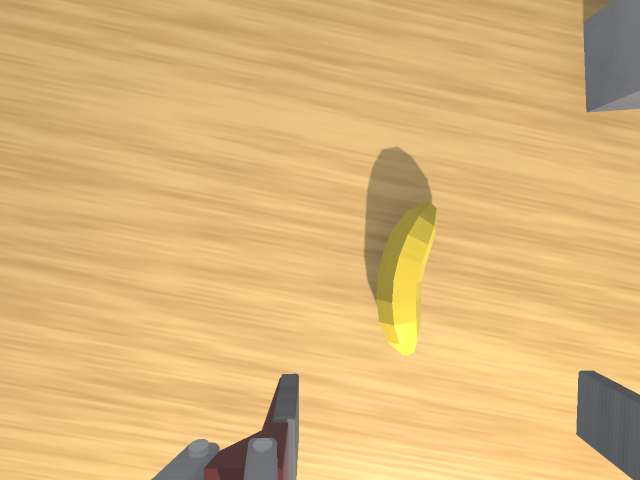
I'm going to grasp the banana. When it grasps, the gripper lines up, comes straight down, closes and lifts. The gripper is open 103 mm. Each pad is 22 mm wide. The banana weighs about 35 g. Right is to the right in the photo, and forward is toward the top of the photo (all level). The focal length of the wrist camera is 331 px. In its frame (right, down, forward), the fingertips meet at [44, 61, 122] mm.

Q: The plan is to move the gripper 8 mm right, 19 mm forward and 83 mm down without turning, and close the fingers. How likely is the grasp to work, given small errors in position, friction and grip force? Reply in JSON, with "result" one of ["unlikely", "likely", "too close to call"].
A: {"result": "too close to call"}

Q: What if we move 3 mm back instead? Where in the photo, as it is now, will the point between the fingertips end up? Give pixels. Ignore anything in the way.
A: [438, 412]

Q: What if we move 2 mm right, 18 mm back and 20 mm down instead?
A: [424, 420]

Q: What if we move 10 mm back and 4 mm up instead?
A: [442, 436]

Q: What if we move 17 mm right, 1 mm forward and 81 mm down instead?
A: [416, 330]
